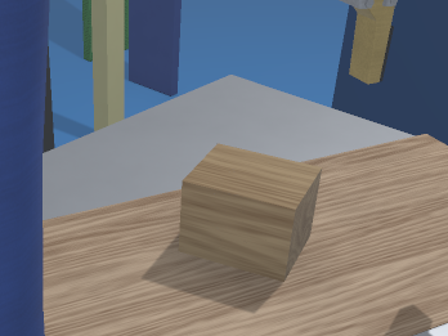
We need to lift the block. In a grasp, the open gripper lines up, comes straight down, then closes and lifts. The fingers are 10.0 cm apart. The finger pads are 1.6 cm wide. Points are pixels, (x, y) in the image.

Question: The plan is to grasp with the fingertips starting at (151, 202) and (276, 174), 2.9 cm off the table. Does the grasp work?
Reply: No
